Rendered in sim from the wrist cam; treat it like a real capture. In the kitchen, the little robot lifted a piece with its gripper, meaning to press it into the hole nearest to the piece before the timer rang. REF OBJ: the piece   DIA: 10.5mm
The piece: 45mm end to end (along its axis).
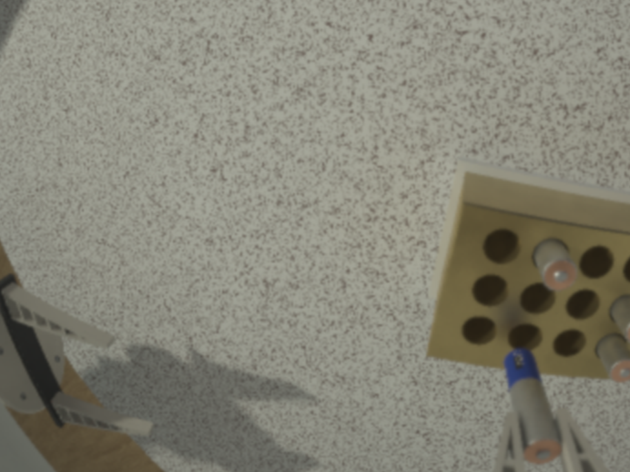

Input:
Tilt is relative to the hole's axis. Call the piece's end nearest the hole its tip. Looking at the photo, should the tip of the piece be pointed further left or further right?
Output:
It should be pointed further right.

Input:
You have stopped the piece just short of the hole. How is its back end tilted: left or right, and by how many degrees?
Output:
Right, 2.4°

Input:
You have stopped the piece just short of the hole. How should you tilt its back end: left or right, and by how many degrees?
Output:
Left, 2.4°

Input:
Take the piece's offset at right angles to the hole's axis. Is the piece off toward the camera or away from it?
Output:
away

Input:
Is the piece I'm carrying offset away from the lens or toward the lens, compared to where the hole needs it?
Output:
It's offset away from the lens.

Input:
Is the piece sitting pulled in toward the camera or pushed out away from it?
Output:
Pushed out away from the camera, 3 mm.

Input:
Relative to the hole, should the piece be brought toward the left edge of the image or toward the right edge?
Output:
It should be brought toward the right edge.

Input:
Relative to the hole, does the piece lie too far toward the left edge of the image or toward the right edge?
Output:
It lies too far toward the left edge.
